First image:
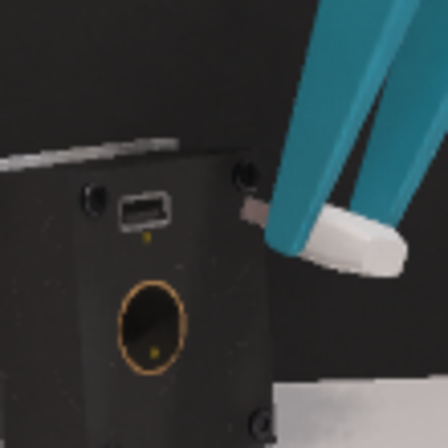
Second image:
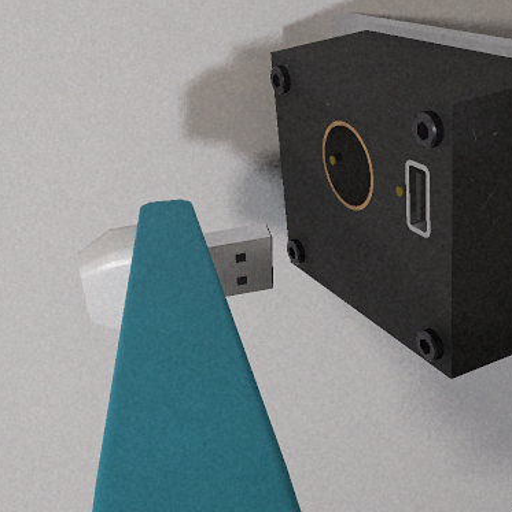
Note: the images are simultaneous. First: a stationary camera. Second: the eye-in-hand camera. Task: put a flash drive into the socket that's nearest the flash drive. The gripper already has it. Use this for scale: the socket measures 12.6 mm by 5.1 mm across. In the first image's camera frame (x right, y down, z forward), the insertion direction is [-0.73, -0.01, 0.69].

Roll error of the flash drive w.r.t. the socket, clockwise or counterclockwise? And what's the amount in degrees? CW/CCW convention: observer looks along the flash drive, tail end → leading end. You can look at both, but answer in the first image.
14 degrees clockwise

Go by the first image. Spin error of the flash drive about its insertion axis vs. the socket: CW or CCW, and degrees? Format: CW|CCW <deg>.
CW 14

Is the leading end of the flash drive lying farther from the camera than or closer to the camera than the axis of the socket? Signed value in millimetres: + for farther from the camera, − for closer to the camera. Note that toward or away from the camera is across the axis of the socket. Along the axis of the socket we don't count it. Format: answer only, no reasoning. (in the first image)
1.6

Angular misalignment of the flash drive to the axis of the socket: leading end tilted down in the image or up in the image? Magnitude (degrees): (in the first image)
14 degrees up
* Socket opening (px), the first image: [144, 211]
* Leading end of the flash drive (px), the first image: [262, 210]
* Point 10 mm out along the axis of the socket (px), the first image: [178, 212]
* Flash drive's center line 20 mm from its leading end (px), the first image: [334, 237]
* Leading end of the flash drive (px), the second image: [269, 256]
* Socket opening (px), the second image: [417, 198]
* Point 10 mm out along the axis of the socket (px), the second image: [373, 212]
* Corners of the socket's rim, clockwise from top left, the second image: [409, 164], [426, 171], [426, 233], [410, 224]
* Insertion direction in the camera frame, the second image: [0.91, -0.28, 0.29]
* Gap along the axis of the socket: 32.3 mm
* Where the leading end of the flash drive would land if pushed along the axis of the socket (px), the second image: [420, 208]
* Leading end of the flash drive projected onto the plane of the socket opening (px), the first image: [149, 207]

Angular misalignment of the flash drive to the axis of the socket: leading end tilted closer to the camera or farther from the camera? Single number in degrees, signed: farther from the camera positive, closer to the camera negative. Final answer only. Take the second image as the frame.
-12
